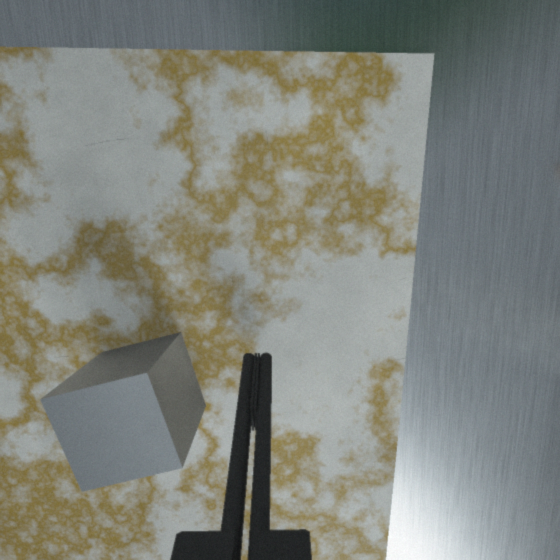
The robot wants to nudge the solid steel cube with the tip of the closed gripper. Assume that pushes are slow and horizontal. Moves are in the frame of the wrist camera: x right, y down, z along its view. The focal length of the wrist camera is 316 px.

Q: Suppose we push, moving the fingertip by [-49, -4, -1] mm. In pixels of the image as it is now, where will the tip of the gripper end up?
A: [154, 356]

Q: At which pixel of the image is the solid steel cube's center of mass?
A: [137, 403]

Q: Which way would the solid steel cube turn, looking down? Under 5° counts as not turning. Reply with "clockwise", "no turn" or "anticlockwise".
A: anticlockwise
